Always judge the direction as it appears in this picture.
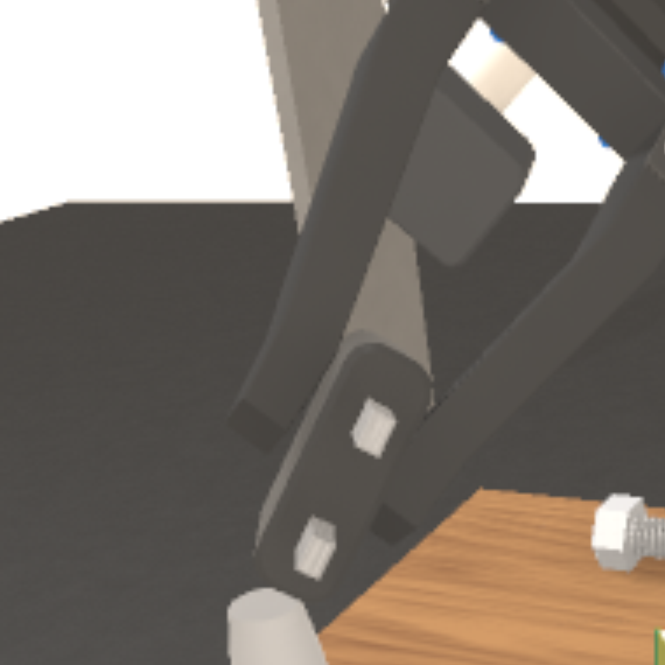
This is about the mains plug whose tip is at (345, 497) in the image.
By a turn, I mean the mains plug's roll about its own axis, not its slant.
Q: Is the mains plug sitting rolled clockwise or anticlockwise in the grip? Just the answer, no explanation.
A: Anticlockwise
